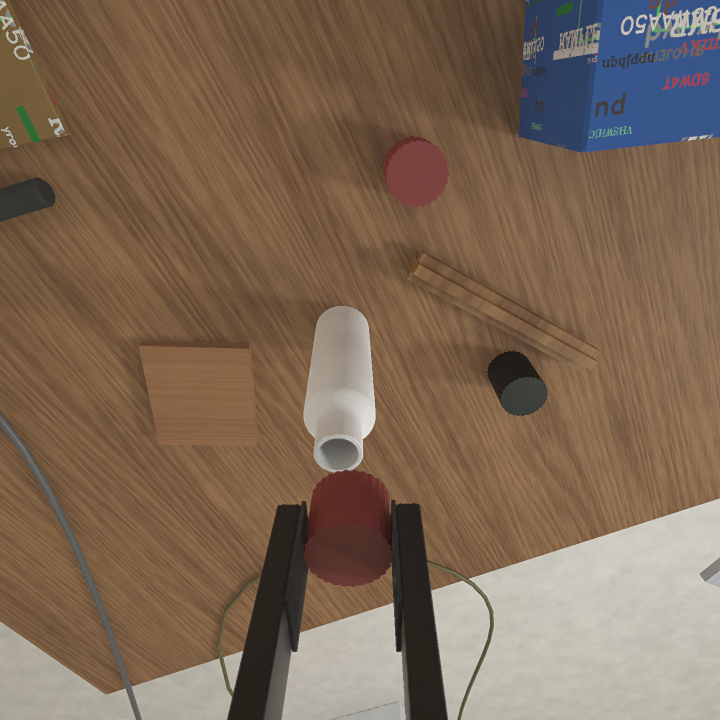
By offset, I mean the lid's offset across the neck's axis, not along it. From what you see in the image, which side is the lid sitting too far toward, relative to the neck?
The right

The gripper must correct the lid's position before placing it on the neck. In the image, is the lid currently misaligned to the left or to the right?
To the right

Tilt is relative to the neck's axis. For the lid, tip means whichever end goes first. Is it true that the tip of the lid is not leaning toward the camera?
Yes

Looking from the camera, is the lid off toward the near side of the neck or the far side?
Far side

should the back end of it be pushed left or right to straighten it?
right
